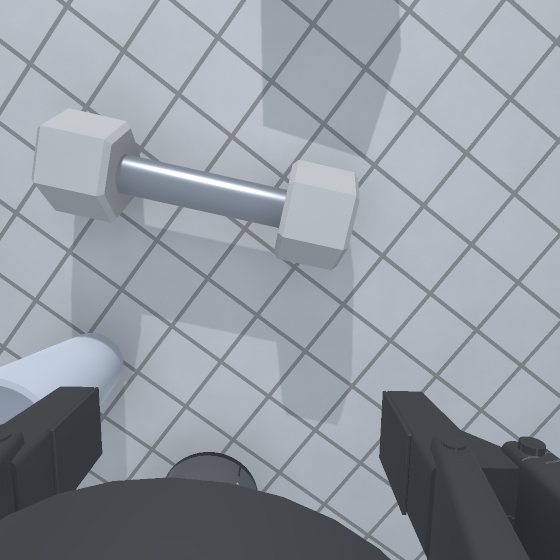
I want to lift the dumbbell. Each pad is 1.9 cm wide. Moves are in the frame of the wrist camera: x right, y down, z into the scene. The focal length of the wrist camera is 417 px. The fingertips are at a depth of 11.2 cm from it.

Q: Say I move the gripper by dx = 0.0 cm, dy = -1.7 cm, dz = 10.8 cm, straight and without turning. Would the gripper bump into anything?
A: No.

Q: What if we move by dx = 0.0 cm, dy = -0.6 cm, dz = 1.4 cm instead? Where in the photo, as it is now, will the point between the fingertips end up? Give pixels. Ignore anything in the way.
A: [245, 386]

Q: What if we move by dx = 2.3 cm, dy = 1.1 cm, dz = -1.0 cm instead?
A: [332, 482]

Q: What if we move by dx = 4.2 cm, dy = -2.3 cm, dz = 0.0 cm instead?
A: [398, 337]
